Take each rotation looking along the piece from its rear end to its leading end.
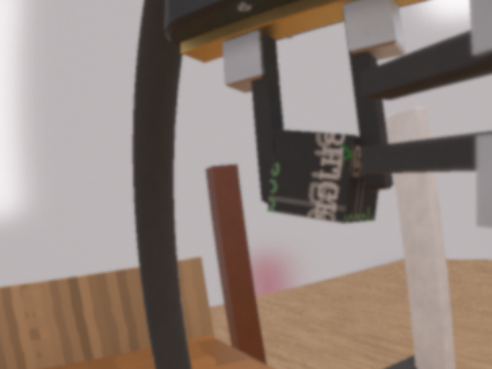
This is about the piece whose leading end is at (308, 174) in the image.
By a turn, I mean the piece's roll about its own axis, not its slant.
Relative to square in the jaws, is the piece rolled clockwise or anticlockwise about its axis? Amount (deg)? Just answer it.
Anticlockwise, 14°
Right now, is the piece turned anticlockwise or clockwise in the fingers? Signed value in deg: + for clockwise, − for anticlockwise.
-14
